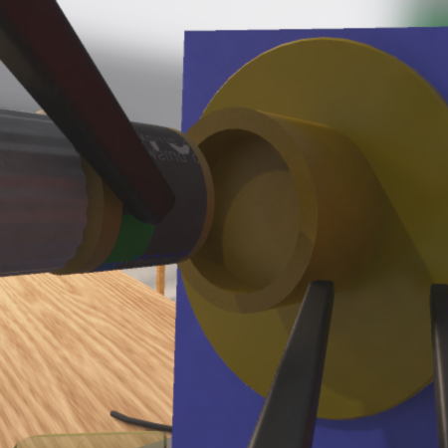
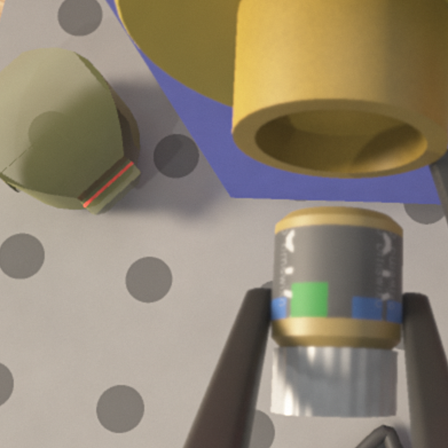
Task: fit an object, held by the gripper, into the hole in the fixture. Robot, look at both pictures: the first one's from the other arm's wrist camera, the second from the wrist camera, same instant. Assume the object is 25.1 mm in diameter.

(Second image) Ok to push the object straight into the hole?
Yes. It's lined up and straight, so guide it straight in.
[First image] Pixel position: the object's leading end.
[173, 197]
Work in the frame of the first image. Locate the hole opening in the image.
[234, 212]
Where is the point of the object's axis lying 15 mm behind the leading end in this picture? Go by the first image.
[101, 195]
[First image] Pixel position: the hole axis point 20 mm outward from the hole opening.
[156, 213]
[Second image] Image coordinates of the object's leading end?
[339, 220]
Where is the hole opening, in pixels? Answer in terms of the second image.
[340, 145]
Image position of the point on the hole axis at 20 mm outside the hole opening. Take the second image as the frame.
[338, 241]
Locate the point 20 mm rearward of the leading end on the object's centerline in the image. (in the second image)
[336, 321]
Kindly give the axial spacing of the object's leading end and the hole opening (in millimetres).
16.5 mm
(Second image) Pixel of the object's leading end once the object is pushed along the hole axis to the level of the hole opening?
[342, 139]
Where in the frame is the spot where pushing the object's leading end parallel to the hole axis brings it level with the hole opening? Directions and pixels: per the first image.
[235, 198]
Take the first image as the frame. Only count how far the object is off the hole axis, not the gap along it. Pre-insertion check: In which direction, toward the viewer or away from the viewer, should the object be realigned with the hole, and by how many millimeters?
Away from the viewer, 0.6 mm
